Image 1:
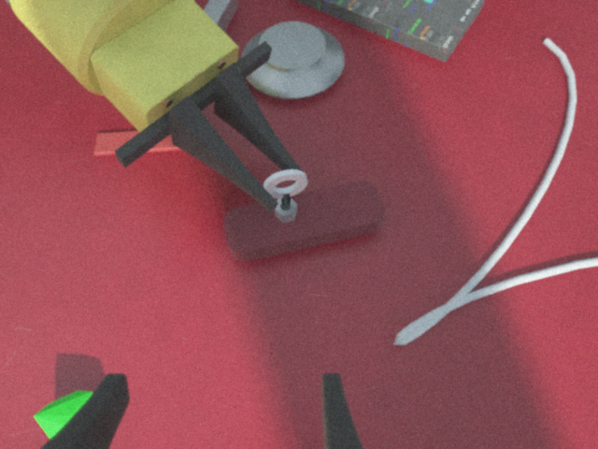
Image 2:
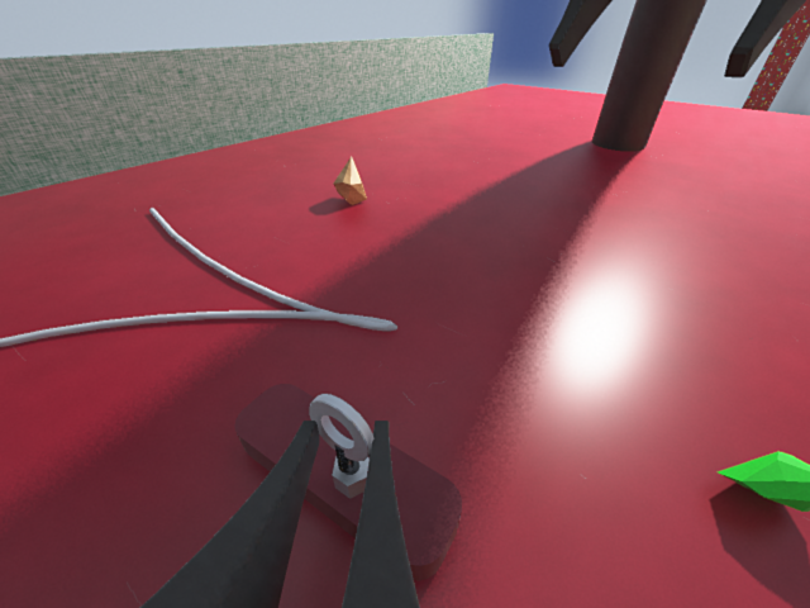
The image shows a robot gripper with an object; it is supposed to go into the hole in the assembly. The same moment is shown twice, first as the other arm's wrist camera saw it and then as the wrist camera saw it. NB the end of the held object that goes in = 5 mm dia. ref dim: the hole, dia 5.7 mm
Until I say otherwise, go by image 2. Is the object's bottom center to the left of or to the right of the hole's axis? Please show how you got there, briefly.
Bottom at (346,465), hole at (351,466)
Gap along the axis ≈ 1.8 mm
Pushed straight in, it lands at (346,468)
Its miss has a component of 4.5 px to the left
Scale that way ≈ 3.22 px/mm
Offset = 4.5 / 3.22 = 1.4 mm
So: left

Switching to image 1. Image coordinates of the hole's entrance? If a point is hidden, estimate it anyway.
(285,206)

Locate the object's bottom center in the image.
(286,202)

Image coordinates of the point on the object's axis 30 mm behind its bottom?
(285,172)

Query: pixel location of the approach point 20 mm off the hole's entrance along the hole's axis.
(283,186)

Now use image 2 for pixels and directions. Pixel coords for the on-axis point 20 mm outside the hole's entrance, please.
(344,430)

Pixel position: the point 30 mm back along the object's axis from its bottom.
(336,402)

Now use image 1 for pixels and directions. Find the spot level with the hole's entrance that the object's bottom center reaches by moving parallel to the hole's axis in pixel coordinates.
(286,203)

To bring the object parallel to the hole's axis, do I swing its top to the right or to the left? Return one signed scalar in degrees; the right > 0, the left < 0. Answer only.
-2

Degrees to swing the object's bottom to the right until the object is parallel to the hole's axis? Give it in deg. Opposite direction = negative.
2
